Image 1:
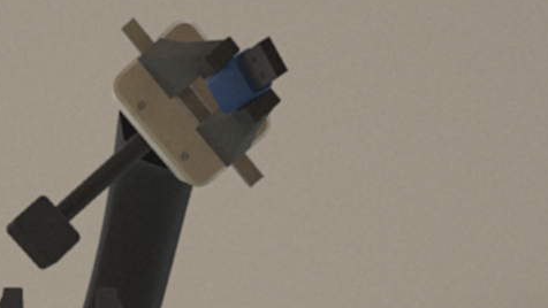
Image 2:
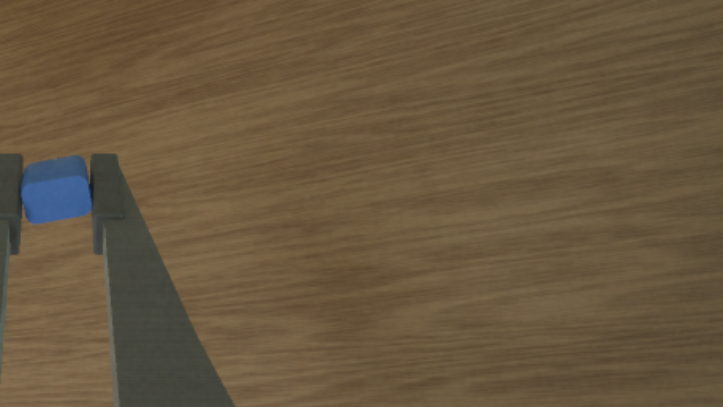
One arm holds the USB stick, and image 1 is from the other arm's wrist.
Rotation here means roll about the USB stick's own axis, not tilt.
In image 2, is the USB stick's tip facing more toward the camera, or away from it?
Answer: away
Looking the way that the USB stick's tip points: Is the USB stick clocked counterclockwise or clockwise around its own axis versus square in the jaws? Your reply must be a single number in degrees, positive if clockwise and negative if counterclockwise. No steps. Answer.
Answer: -10.5
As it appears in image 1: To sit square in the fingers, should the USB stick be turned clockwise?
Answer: no
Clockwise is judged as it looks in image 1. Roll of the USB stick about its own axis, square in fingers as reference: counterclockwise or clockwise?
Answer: clockwise
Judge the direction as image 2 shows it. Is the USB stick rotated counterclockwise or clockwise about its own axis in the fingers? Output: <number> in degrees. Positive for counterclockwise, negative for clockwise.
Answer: 10.5
